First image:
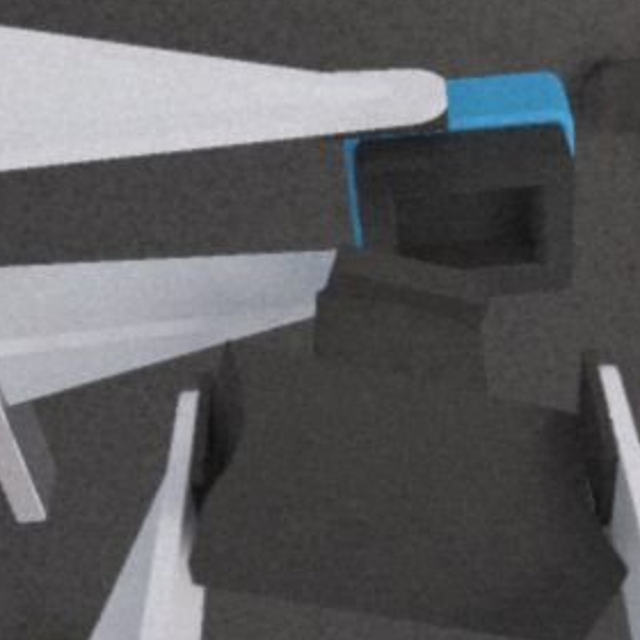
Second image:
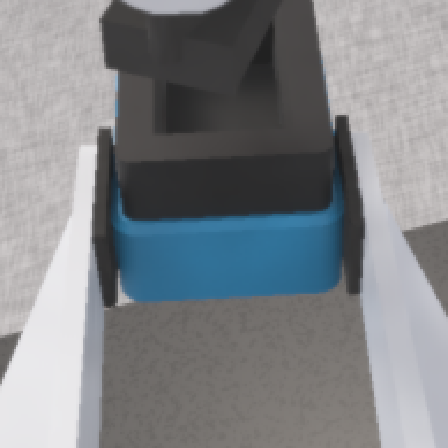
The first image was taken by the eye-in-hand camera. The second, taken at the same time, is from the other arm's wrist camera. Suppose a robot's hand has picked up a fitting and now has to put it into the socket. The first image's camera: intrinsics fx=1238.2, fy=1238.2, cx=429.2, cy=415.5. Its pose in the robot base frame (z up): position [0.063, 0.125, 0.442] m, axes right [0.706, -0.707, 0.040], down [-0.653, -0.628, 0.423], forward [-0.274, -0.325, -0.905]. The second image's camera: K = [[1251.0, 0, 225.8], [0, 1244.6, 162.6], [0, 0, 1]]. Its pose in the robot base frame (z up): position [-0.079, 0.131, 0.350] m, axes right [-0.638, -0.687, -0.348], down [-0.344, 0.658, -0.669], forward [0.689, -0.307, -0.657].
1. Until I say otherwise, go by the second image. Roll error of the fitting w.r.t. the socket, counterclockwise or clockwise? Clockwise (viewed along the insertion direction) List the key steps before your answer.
Across its leading end, its midline runs from (177, 49) to (234, 62)
Matched to the socket, that would run from (175, 57) to (236, 54)
So it's rolled about 21° clockwise
Answer: Clockwise

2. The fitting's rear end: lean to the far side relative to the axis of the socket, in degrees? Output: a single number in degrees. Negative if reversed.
-2

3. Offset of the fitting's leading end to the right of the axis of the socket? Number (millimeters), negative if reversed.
-1.6

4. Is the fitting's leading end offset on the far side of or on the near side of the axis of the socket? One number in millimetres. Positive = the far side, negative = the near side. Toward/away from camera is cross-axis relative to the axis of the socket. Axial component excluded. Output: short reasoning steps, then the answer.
The second image: leading end at (205, 55), socket at (220, 67)
The first image: leading end at (398, 275), socket at (468, 234)
Let g be the gap along the axis, d the offset away from the second image's camera, and s the offset to the right in the second image
s ≈ -1.6 mm
In the second image it looks 1.3 mm out along the axis: 0.78 g + 0.63 d = 1.3
In the first image it looks -11.2 mm across the axis (right is positive): 1.0 d - 0.09 s = -11.2
Solving: g = 10.8 mm, d = -11.3 mm
Answer: -11.3

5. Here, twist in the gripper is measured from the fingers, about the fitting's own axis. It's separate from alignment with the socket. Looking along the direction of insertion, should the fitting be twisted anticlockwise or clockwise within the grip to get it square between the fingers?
anticlockwise

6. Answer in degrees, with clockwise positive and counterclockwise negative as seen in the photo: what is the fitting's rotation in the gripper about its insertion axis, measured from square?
+20°

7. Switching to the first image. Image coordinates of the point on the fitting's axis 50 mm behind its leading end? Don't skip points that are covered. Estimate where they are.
(406, 532)

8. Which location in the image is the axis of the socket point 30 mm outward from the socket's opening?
(488, 359)

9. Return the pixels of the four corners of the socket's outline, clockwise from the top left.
(393, 201), (539, 188), (539, 265), (400, 278)

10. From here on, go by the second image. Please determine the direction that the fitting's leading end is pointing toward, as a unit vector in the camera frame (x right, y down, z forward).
[0.02, 0.70, 0.71]

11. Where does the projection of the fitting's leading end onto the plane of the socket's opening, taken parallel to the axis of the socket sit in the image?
(210, 127)

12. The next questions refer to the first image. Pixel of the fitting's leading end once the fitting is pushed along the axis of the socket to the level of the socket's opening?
(395, 233)
